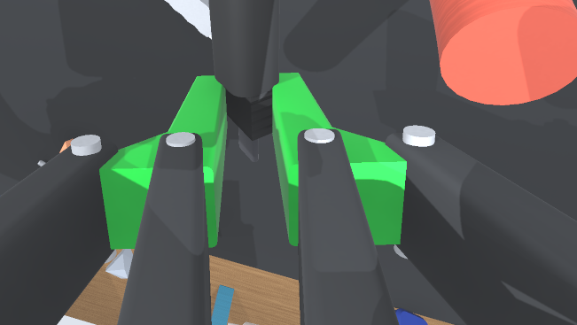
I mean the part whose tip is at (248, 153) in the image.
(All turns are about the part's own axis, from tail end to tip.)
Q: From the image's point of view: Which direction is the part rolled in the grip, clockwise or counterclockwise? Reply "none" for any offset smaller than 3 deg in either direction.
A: Counterclockwise
